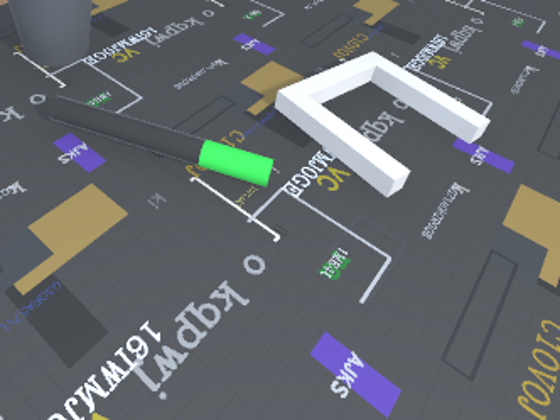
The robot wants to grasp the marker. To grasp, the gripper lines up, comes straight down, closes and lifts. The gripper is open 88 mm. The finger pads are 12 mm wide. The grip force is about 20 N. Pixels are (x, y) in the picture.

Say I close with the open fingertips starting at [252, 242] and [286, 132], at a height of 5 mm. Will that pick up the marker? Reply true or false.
true
